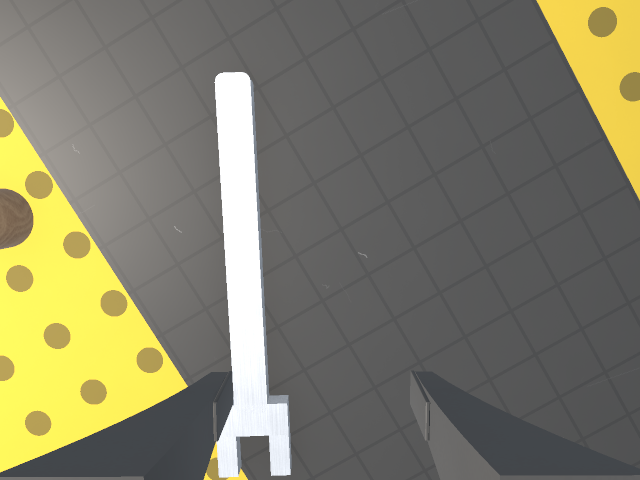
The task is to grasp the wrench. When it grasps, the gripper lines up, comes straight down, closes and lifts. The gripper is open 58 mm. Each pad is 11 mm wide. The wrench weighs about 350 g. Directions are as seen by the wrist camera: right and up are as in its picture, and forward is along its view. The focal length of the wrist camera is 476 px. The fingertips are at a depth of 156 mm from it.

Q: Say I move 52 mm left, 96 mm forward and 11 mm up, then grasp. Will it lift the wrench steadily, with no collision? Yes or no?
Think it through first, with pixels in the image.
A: Open fingertips: (166, 311) and (276, 310)
Their height above the table: 6 mm
Way in: clear.
The fingers overlap it by 4 mm from their tips.
Width at the pads: 17 mm
Once gripped, the pads press on it head-on.
Weight: about 350 g
Center of mass: (246, 300), 6 mm horizontally from the middle of where it's gripped
The pads can hold that.
Answer: Yes

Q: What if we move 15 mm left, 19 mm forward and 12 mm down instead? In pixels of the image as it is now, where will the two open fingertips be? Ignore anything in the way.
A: (202, 405) and (360, 405)

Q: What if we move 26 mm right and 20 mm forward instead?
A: (314, 370) and (471, 370)

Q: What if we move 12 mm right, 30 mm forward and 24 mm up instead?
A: (276, 303) and (425, 303)

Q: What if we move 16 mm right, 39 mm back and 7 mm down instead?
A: (269, 467) and (506, 467)

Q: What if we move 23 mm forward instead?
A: (243, 368) and (398, 368)

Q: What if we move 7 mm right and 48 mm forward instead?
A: (269, 352) and (404, 352)

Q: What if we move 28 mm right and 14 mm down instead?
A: (317, 429) and (495, 429)
